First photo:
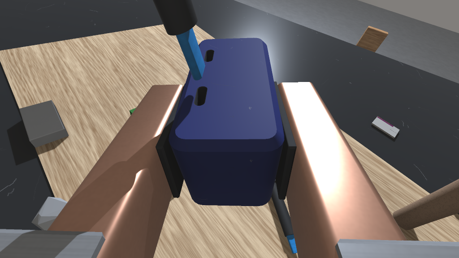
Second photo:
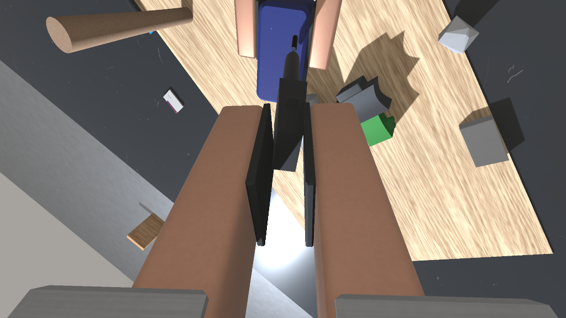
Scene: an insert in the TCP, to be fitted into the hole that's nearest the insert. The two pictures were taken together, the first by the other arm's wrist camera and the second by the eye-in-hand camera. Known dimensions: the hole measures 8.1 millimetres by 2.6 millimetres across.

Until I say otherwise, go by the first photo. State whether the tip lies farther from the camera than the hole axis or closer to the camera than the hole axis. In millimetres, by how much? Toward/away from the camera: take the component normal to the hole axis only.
farther, 4.5 mm

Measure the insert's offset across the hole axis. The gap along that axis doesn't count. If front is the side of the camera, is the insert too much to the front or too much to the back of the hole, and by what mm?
Too much to the back, 4.5 mm.

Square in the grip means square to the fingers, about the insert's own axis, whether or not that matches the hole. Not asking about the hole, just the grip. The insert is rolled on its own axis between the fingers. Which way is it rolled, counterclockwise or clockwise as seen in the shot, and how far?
Clockwise, 10.2°

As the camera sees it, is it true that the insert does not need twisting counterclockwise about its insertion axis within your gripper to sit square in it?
No

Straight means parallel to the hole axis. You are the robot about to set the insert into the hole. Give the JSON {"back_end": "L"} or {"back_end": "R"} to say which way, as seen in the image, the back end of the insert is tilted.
{"back_end": "L"}

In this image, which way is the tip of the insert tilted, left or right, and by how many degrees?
Right, 9.7 degrees
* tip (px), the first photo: (199, 72)
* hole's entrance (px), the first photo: (200, 95)
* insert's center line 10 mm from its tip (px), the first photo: (186, 36)
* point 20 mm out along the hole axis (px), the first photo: (186, 16)
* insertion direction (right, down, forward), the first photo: [0.05, 0.69, 0.72]
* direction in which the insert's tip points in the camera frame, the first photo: [0.22, 0.67, 0.71]
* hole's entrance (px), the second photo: (294, 43)
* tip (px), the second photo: (292, 54)
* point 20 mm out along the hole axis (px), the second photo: (286, 53)
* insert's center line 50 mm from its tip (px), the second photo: (290, 94)
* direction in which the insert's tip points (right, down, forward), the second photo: [0.05, -0.61, 0.79]
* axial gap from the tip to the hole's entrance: 4.4 mm
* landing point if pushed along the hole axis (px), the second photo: (294, 52)
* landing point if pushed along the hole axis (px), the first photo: (201, 85)
